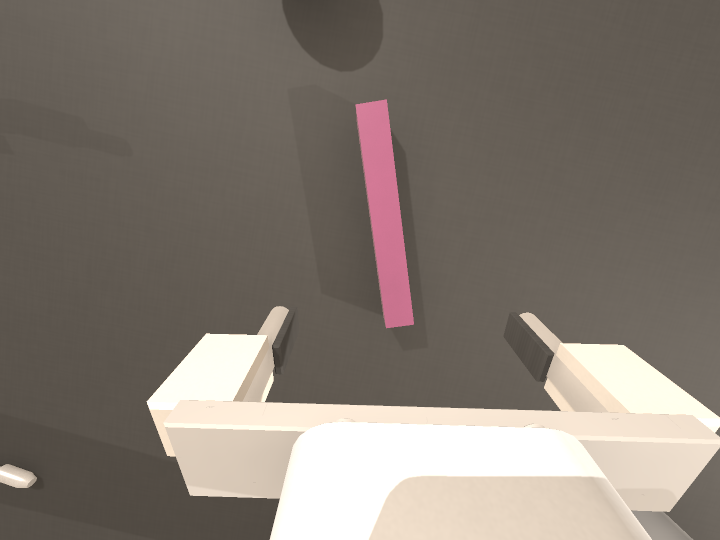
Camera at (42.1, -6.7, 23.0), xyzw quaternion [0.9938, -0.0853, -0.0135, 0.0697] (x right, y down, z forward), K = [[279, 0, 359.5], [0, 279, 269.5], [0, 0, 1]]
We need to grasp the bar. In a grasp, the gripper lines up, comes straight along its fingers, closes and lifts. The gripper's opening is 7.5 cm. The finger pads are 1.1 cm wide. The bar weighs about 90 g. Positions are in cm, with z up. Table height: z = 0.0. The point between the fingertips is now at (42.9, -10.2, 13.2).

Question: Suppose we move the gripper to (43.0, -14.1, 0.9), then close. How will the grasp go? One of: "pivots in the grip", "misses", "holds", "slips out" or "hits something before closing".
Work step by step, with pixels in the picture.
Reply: Open fingertips: (344, 317) and (436, 319)
Their height above the table: 0.9 cm
Way in: clear.
The fingers overlap it by 2.1 cm from their tips.
Width at the pads: 2.0 cm
Once gripped, the pads press on it head-on.
Weight: about 90 g
Center of mass: (384, 221)
The pads can hold that.
Answer: holds

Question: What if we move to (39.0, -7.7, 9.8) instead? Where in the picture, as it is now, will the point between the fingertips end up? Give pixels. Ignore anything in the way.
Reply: (303, 261)

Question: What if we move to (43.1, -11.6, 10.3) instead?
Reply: (402, 329)

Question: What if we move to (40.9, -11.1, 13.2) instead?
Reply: (352, 353)

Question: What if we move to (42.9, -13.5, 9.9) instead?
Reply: (403, 364)

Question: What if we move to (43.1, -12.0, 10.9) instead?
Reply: (405, 342)

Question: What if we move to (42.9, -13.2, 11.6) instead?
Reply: (407, 374)

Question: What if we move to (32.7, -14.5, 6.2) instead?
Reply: (241, 375)
